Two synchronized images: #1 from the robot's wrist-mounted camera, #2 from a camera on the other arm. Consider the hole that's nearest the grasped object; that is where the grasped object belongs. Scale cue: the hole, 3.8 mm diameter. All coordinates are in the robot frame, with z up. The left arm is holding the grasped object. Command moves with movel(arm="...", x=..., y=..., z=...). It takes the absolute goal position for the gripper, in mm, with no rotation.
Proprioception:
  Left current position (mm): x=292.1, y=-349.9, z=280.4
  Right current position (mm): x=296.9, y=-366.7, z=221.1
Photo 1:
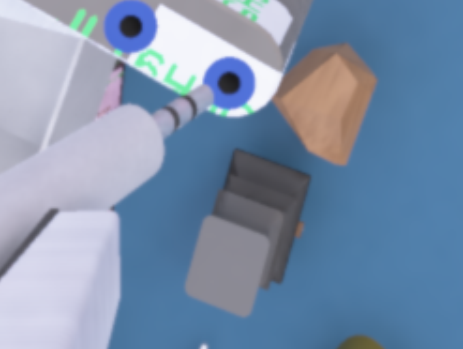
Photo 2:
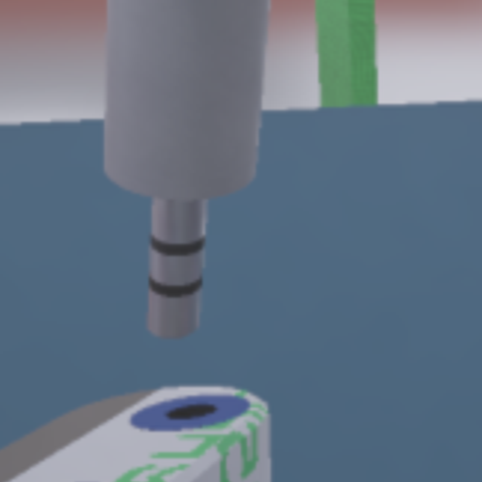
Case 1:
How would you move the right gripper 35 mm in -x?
movel(arm="right", x=261.9, y=-366.7, z=221.1)
